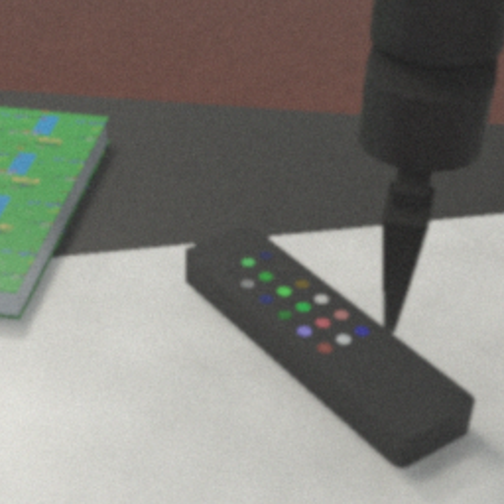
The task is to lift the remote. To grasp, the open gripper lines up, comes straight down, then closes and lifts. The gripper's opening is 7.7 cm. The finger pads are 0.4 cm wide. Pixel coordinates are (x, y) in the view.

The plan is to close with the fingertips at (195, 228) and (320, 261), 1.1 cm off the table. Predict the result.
A finger catches its edge, and pushes it aside.
